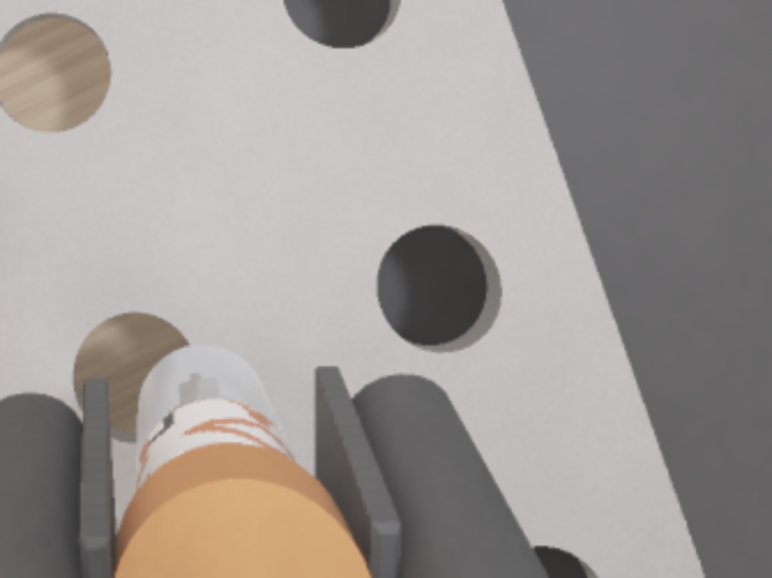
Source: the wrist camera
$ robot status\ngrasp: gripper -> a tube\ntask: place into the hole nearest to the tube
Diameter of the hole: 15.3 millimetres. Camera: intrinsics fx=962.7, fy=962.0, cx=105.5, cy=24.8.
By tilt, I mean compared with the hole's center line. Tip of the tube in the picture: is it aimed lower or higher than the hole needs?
higher

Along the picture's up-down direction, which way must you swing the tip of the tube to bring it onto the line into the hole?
Downward

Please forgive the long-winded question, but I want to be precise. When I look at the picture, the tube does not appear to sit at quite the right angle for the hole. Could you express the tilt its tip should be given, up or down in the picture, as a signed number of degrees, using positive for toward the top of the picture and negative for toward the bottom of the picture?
-3°

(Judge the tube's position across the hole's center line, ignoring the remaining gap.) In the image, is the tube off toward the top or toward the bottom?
Bottom

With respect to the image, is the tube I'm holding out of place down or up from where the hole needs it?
down

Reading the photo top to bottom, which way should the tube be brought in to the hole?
Toward the top

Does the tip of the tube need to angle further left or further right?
Further left

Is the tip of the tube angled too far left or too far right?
Too far right

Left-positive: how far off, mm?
-7.3 mm
